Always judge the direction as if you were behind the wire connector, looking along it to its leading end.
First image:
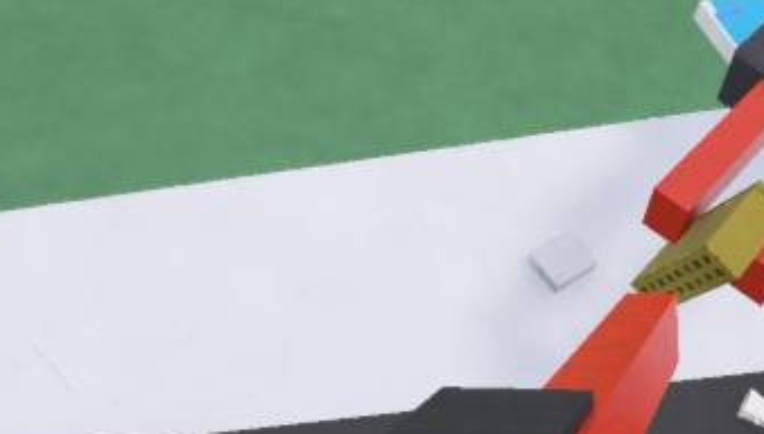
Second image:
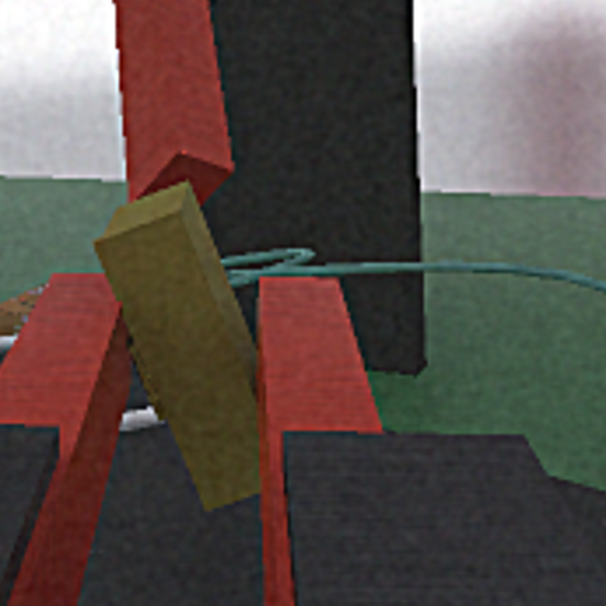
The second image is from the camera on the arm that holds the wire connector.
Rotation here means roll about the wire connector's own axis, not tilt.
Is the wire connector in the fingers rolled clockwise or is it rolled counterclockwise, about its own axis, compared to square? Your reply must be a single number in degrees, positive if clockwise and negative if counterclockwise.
-22

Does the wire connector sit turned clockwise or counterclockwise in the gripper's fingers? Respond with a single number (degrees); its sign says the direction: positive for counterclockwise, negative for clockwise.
22
